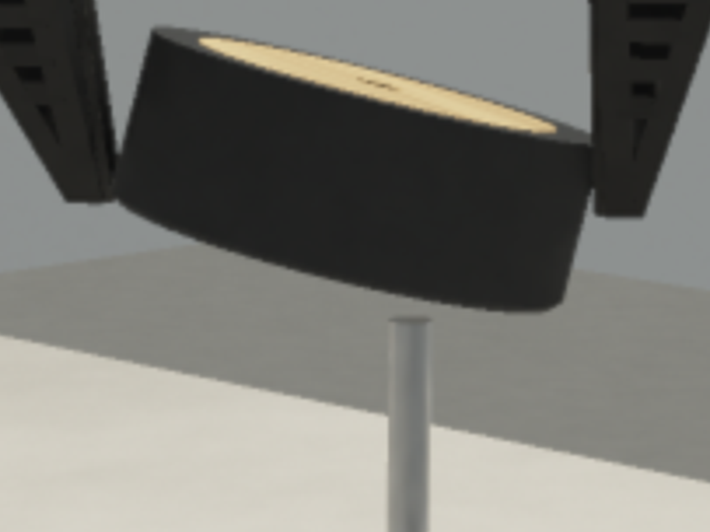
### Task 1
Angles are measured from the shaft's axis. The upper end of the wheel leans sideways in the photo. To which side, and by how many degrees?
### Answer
Right, 13°
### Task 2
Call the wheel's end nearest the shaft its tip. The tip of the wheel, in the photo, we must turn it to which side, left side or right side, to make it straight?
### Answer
right
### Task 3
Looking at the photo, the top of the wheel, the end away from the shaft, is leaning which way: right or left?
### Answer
right
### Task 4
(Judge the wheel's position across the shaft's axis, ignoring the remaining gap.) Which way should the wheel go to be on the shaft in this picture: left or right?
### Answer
right
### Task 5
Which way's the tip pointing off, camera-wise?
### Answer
Toward the camera.
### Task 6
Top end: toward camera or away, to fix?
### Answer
toward
